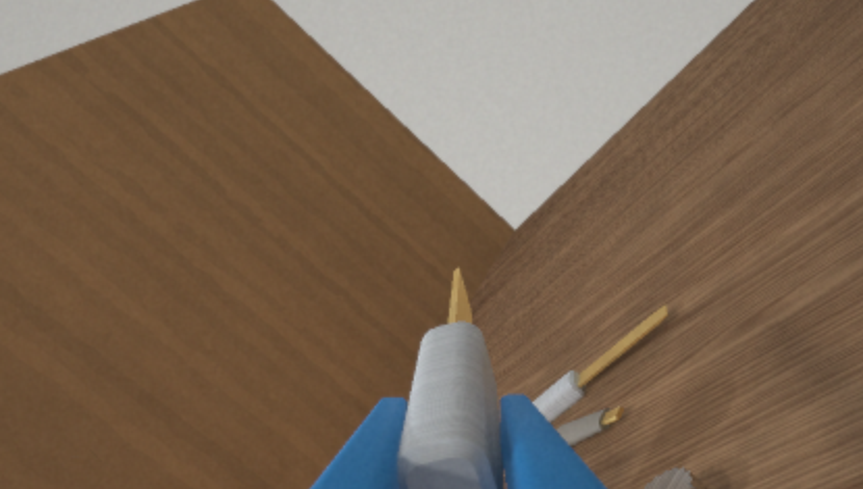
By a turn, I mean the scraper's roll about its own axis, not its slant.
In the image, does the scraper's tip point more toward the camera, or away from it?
Away

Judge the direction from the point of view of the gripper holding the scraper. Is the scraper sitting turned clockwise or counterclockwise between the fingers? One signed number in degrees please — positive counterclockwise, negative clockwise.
14

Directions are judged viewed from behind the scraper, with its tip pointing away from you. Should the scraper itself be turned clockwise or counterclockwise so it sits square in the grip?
Clockwise
